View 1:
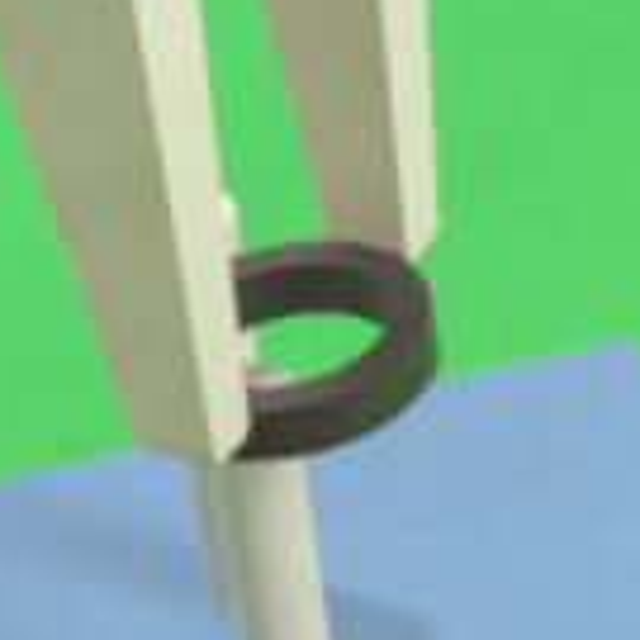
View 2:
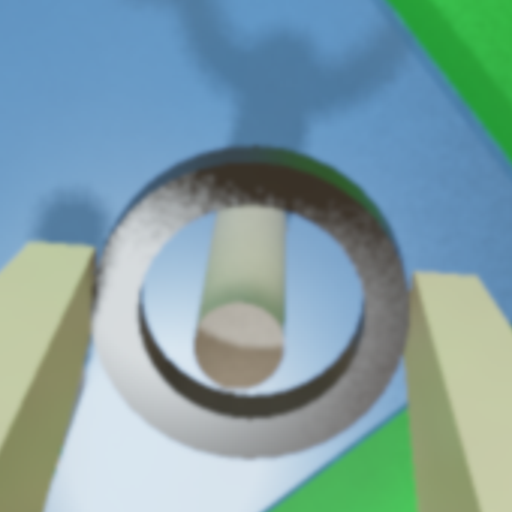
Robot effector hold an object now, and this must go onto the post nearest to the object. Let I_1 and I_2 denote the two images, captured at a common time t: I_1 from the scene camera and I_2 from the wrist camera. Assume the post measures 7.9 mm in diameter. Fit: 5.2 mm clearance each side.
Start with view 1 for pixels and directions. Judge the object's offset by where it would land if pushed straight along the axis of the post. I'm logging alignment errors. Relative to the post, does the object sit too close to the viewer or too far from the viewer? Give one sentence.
It sits too close to the viewer.
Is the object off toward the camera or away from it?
toward
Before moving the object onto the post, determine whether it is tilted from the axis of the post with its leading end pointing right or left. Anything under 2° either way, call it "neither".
right
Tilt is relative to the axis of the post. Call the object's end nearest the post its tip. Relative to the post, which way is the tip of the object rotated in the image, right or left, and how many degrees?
Right, 3 degrees
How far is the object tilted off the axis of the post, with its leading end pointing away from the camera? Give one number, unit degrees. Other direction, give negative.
-2
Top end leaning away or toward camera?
away
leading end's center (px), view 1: (294, 375)
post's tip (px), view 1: (246, 388)
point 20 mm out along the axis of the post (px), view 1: (218, 201)
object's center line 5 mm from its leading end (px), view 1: (285, 328)
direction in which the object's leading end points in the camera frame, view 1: [0.09, 0.88, 0.46]
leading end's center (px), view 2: (253, 292)
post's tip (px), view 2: (238, 347)
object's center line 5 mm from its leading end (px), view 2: (251, 313)
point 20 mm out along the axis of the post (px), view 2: (230, 427)
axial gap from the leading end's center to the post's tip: 3.8 mm
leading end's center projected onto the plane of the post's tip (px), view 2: (254, 280)
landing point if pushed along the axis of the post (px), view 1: (299, 410)
